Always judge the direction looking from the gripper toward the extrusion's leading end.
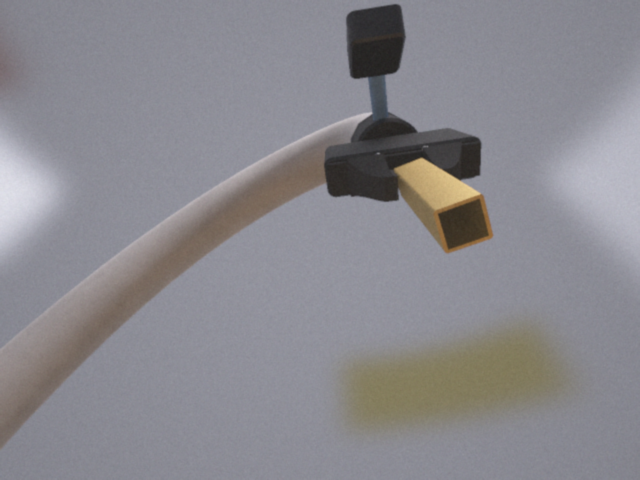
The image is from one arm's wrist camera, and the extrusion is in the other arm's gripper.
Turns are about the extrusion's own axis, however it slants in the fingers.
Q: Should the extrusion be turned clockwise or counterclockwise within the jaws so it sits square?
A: Counterclockwise
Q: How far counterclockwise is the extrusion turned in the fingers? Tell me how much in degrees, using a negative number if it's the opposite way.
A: -14
